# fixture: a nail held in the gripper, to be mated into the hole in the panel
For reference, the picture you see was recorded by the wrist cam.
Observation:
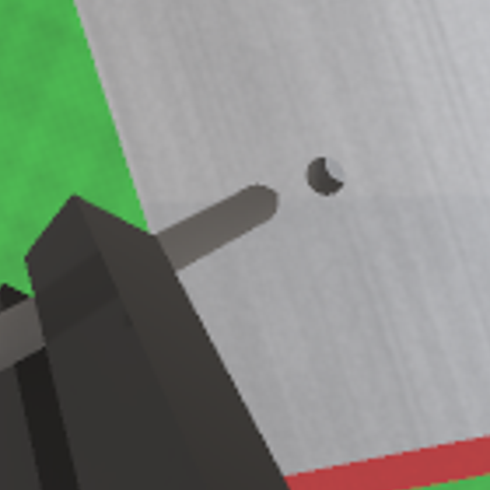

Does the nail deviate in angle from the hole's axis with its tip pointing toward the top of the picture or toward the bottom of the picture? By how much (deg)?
down, 1 deg

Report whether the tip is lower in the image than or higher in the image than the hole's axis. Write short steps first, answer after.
Tip at [276, 194], hole at [325, 176]
Gap along the axis ≈ 18.7 mm
Pushed straight in, it lands at [332, 156]
Its miss has a component of 20.5 px toward the top of the picture
Scale that way ≈ 11.2 px/mm
Offset = 20.5 / 11.2 = 1.8 mm
Answer: higher

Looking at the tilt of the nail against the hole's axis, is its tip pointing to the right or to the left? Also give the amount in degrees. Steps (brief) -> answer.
Tip at [276, 194]
50 mm back along its center line: [38, 321]
If it were straight, that would be at [66, 334]
The difference has a component of 28.8 px to the left
At about 15.03 px/mm, that's 28.8 / 15.03 = 1.9 mm
Its rear end leans asin(1.9 / 50) = 2° that way, so its tip points to the right
Answer: right, 2 deg
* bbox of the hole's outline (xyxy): [306, 157, 344, 195]
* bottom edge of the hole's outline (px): [325, 195]
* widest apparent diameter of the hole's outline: 40 px
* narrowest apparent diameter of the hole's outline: 37 px
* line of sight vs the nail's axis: 20 deg
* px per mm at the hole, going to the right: 11.4
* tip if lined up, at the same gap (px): [268, 215]
